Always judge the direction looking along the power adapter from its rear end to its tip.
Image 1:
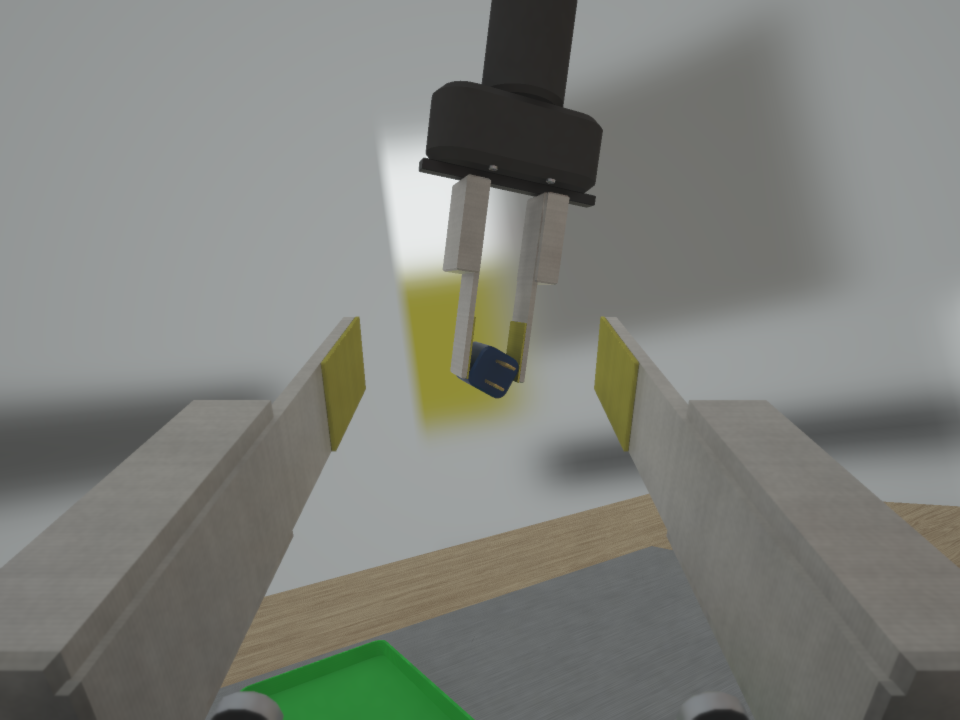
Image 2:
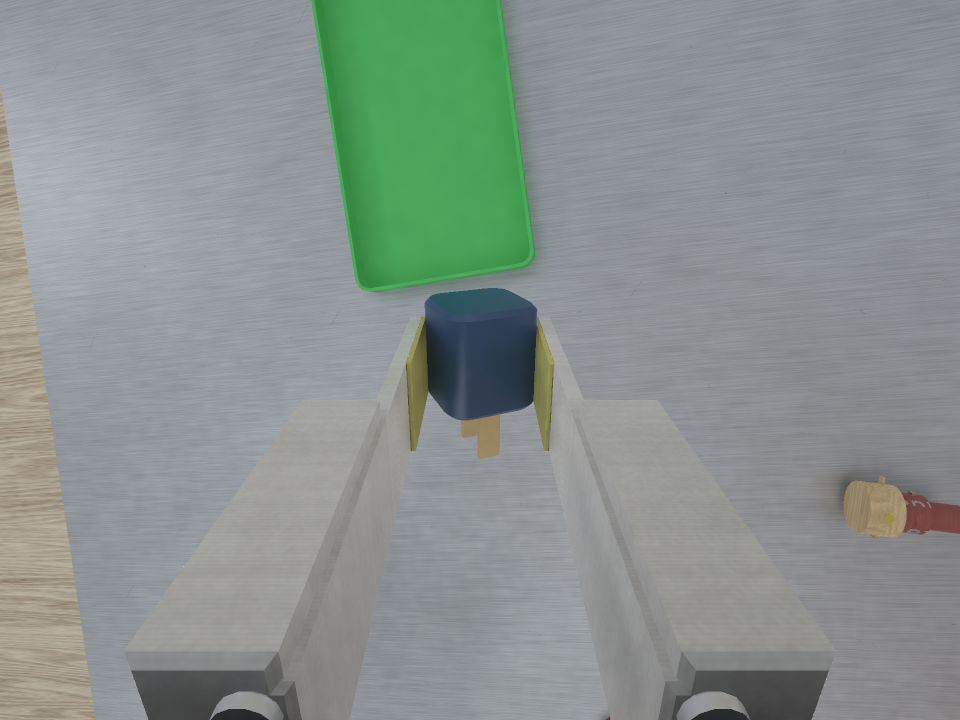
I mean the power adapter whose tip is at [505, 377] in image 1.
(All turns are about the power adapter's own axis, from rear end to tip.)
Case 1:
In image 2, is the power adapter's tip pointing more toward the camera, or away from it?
Away
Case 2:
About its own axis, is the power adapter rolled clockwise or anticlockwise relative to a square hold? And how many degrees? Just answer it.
Anticlockwise, 23°
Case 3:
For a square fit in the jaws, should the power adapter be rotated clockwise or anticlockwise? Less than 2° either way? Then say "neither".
Clockwise
